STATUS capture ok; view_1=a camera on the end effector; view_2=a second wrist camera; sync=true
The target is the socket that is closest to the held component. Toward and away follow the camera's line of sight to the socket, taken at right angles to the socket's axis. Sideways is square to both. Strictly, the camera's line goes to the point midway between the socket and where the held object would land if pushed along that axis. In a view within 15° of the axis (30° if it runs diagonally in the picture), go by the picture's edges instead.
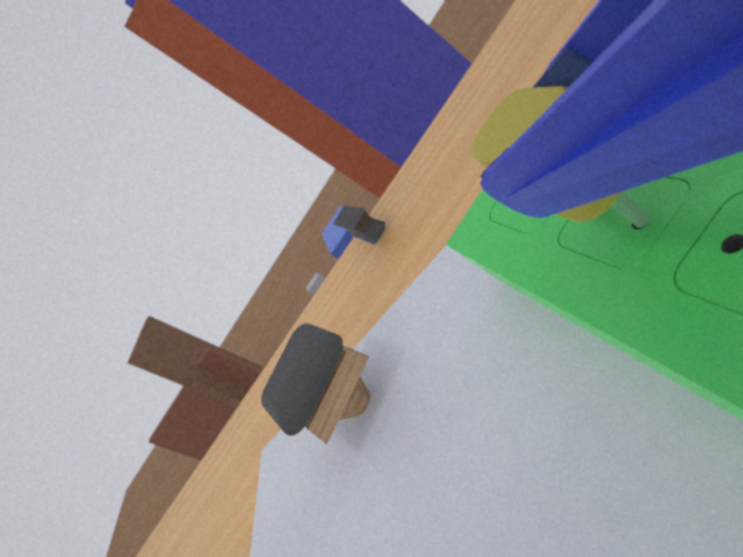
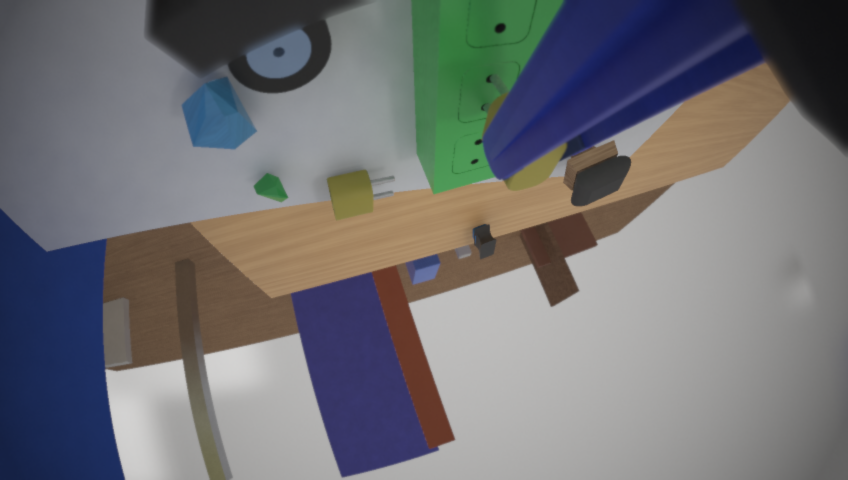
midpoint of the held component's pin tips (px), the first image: (619, 214)
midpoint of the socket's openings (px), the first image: (616, 215)
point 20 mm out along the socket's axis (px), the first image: (575, 180)
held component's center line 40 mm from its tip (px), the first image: (530, 138)
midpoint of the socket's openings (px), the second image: (488, 93)
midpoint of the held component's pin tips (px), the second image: (490, 91)
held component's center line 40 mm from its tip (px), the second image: (530, 155)
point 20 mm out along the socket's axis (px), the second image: (506, 122)
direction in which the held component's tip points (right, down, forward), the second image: [-0.31, -0.87, 0.39]
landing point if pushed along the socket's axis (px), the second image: (488, 90)
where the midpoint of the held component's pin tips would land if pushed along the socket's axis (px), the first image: (622, 217)

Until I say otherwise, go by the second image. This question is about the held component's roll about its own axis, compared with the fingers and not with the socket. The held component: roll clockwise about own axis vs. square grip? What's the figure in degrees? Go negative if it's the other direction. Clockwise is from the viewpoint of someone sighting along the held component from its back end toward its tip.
+9

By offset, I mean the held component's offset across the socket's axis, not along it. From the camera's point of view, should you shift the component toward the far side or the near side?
The far side

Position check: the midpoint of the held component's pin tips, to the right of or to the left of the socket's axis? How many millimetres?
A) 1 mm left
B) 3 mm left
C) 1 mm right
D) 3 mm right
C

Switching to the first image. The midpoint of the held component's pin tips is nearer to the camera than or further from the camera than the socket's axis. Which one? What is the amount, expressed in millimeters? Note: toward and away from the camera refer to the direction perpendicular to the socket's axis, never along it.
nearer, 2 mm

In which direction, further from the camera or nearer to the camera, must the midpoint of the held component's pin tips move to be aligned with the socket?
further
